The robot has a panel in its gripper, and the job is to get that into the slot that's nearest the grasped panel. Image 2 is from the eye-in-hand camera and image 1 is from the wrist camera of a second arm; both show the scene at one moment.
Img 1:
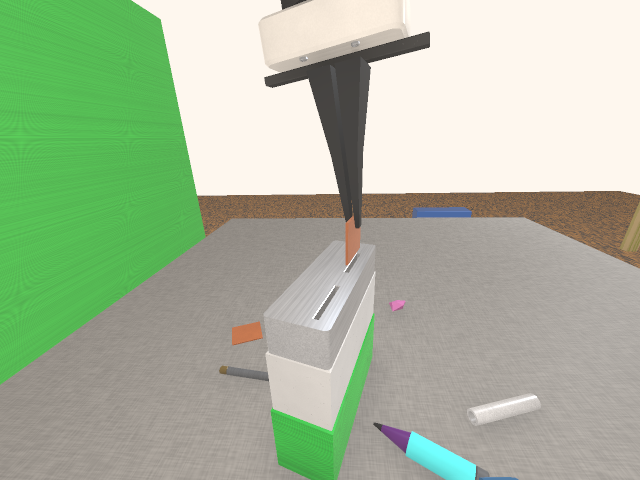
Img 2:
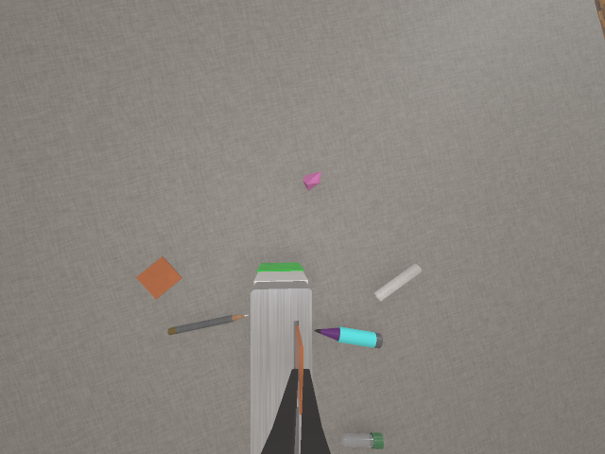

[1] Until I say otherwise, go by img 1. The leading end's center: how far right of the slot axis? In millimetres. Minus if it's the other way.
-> 0.0
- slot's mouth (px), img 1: (353, 261)
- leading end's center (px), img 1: (353, 255)
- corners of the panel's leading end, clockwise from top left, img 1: (357, 247), (359, 247), (347, 265), (345, 265)
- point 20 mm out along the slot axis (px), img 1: (353, 240)
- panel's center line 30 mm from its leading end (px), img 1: (353, 222)
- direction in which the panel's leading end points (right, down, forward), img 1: [0.02, 0.93, 0.38]
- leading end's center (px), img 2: (296, 352)
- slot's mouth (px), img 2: (296, 349)
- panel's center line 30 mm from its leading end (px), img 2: (300, 375)
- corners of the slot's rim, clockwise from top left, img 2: (294, 321), (298, 321), (298, 376), (294, 376)
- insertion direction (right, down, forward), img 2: [-0.11, 0.00, 0.99]
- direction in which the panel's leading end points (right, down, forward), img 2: [-0.11, 0.00, 0.99]
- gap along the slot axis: 5.7 mm
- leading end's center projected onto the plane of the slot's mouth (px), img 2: (296, 349)
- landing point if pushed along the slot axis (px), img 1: (353, 261)
